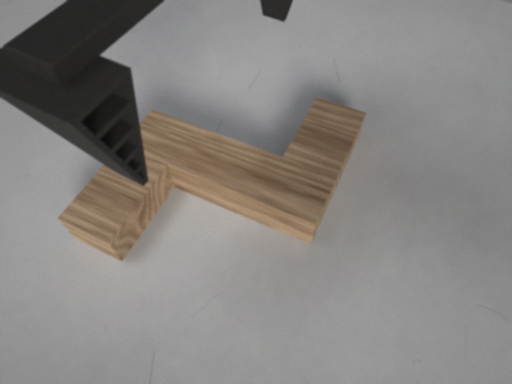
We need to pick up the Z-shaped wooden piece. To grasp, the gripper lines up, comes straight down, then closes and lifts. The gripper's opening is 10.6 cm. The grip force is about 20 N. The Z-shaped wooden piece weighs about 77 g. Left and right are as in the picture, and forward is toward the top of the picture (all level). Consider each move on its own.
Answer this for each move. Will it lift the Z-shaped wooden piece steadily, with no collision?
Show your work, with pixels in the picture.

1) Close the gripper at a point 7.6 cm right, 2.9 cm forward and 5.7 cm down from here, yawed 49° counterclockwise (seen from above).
Open fingertips: [318, 69] and [408, 197]
Their height above the table: 1.1 cm
Way in: clear.
The fingers overlap it by 1.0 cm from their tips.
They meet a corner or a slope.
That's too steep for friction to hold.
Answer: No

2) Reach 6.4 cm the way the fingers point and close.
Open fingertips: [170, 250] and [270, 113]
Their height above the table: 0.4 cm
Way in: clear.
The fingers overlap it by 1.7 cm from their tips.
Width at the pads: 3.0 cm
Once gripped, the pads press on it head-on.
Weight: about 77 g
Center of mass: [226, 172], 0.3 cm horizontally from the middle of where it's gripped
The pads can hold that.
Answer: Yes

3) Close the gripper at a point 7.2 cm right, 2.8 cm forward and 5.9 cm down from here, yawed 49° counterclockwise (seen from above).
Open fingertips: [312, 73] and [399, 201]
Their height above the table: 0.8 cm
Way in: clear.
The fingers overlap it by 1.3 cm from their tips.
They meet a corner or a slope.
That's too steep for friction to hold.
Answer: No

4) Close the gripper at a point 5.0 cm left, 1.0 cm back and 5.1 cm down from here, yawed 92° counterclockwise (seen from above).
Open fingertips: [48, 140] and [215, 215]
Their height above the table: 1.7 cm
Way in: clear.
The fingers overlap it by 0.4 cm from their tips.
Width at the pads: 2.8 cm
Once gripped, the pads press on it head-on.
Weight: about 77 g
Center of mass: [226, 172], 4.8 cm horizontally from the middle of where it's gripped
The pads can hold that.
Answer: Yes

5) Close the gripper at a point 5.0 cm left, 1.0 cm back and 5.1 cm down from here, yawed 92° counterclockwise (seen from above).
Open fingertips: [49, 139] and [216, 214]
Their height above the table: 1.7 cm
Way in: clear.
The fingers overlap it by 0.4 cm from their tips.
Width at the pads: 2.8 cm
Once gripped, the pads press on it head-on.
Weight: about 77 g
Center of mass: [226, 172], 4.8 cm horizontally from the middle of where it's gripped
The pads can hold that.
Answer: Yes

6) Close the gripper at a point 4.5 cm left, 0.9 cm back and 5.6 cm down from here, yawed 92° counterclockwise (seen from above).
Open fingertips: [61, 145] and [225, 218]
Their height above the table: 1.1 cm
Way in: clear.
The fingers overlap it by 1.0 cm from their tips.
Width at the pads: 2.9 cm
Once gripped, the pads press on it head-on.
Weight: about 77 g
Center of mass: [226, 172], 4.7 cm horizontally from the middle of where it's gripped
The pads can hold that.
Answer: Yes

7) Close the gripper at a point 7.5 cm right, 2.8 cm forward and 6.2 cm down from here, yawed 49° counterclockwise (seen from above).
Open fingertips: [317, 75] and [404, 203]
Their height above the table: 0.6 cm
Way in: clear.
The fingers overlap it by 1.5 cm from their tips.
They meet a corner or a slope.
That's too steep for friction to hold.
Answer: No

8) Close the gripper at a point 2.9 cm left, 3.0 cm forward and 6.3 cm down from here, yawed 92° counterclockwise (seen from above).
Open fingertips: [109, 103] and [259, 163]
Their height above the table: 0.5 cm
Way in: a finger hits the Z-shaped wooden piece at [257, 154].
Answer: No
